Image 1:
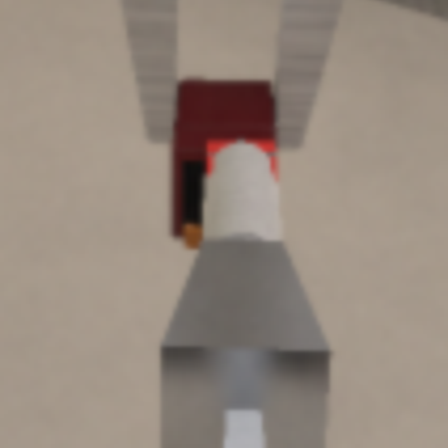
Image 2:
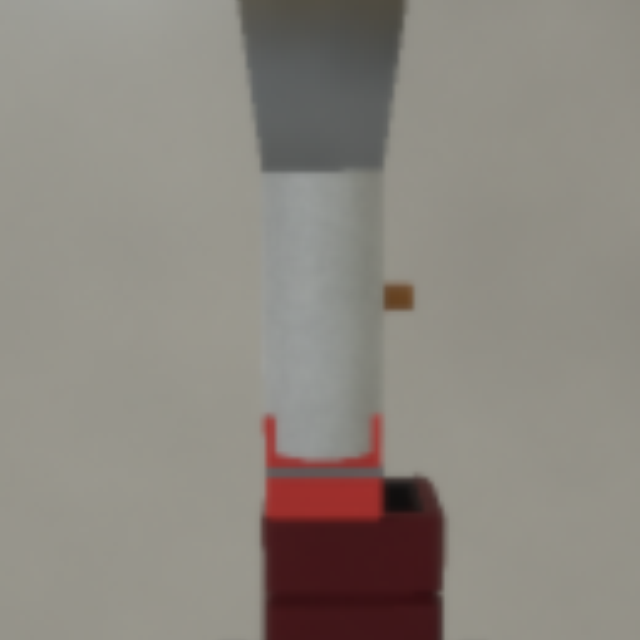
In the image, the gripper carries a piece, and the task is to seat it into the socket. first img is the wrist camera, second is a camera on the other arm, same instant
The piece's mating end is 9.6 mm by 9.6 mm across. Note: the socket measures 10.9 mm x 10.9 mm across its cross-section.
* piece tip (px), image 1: (240, 169)
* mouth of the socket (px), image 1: (223, 196)
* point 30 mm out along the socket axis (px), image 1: (220, 323)
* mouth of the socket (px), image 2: (351, 495)
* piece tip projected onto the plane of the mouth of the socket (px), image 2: (323, 508)
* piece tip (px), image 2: (323, 506)
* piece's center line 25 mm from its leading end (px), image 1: (241, 267)
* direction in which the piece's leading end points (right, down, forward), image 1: [0.05, -0.38, 0.93]
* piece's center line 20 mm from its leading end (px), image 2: (322, 272)
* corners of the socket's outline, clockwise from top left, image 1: (186, 163), (261, 164), (259, 229), (185, 228)
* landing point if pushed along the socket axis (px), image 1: (240, 168)
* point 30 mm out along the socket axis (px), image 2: (351, 154)
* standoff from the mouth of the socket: 0.2 mm
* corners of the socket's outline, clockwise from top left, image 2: (291, 481), (408, 480), (417, 509), (288, 510)
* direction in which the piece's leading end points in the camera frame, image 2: [0.00, 0.99, 0.14]
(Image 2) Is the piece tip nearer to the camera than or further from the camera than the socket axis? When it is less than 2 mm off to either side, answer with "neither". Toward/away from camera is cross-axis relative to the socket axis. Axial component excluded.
nearer
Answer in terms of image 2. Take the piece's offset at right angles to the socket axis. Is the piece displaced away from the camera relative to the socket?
No
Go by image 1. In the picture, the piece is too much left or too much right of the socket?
Too much right
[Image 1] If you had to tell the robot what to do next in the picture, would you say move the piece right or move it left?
I'd say move it left.
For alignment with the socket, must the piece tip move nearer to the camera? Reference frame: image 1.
no
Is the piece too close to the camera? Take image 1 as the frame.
Yes.
